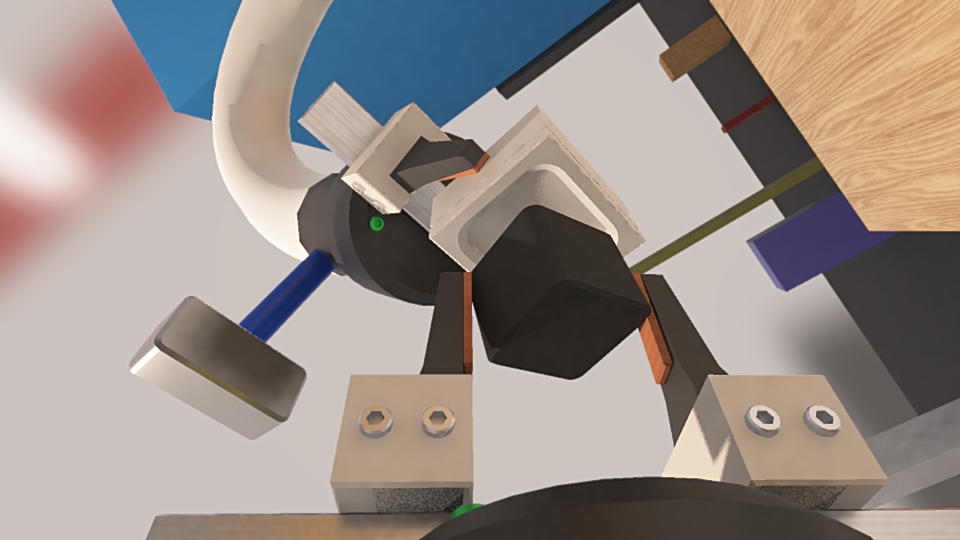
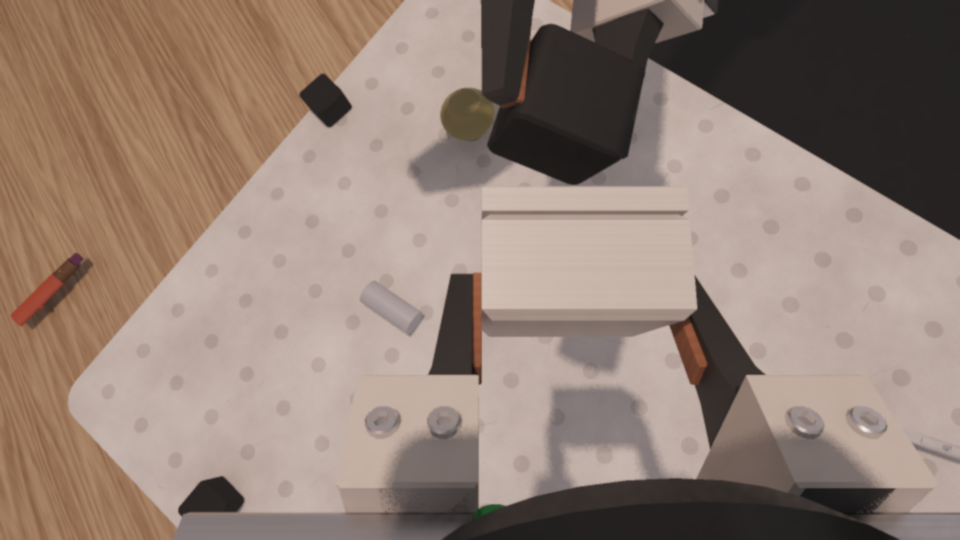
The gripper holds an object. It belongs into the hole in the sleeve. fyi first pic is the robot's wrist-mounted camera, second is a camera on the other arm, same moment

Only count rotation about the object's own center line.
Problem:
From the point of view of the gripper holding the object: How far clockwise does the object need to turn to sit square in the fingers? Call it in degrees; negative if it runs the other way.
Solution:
-32.0
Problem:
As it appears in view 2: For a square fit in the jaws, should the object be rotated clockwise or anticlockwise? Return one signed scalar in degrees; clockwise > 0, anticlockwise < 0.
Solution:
+32.0
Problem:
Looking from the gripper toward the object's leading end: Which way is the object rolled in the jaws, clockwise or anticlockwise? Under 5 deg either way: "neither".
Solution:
Clockwise
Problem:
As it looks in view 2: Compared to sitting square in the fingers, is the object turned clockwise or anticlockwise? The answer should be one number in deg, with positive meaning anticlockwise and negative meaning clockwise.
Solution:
+32.0
